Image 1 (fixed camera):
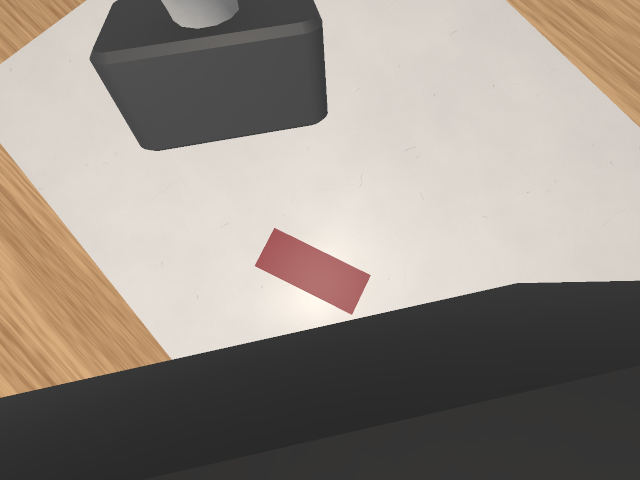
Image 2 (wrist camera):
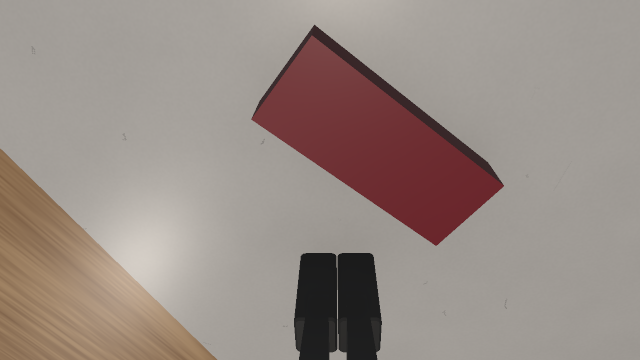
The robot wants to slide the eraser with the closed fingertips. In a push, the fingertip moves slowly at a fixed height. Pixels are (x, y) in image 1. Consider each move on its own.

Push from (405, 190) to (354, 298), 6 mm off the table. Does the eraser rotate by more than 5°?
Yes

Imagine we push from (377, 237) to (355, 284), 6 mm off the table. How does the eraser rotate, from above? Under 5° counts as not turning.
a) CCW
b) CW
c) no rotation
b

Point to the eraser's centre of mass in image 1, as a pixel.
(312, 271)

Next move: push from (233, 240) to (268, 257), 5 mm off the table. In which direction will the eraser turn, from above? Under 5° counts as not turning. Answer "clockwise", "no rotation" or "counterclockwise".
no rotation

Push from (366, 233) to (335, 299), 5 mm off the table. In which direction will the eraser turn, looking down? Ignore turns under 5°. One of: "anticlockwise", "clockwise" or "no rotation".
clockwise

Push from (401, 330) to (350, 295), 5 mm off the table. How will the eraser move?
It slides along with almost no turn.
